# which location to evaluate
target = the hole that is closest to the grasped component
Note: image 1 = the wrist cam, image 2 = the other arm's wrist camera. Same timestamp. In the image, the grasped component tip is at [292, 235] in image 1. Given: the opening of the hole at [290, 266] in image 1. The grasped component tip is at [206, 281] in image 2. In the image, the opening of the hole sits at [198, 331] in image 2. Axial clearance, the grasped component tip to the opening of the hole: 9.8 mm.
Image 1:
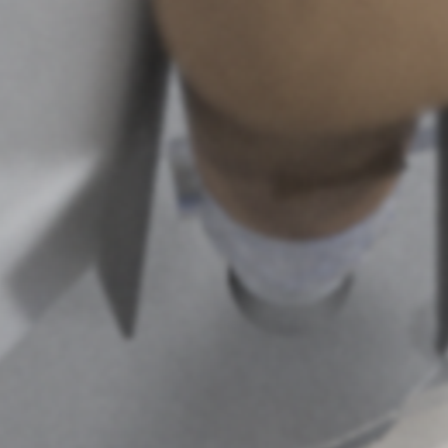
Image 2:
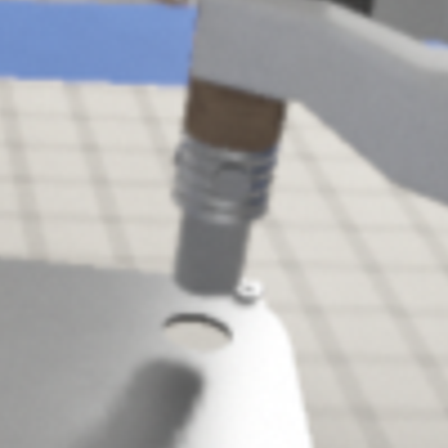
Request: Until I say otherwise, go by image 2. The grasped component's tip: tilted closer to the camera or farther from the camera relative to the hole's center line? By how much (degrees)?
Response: 0 deg
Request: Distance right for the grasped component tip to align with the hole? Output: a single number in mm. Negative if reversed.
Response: 0
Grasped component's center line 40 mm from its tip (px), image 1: [306, 51]
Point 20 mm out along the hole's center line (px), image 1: [295, 200]
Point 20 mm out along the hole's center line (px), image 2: [216, 226]
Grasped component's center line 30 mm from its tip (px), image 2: [234, 113]
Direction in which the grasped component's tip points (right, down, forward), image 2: [-0.11, 0.86, 0.49]
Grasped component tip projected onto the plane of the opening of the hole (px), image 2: [197, 331]
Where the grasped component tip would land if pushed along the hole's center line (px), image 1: [290, 265]
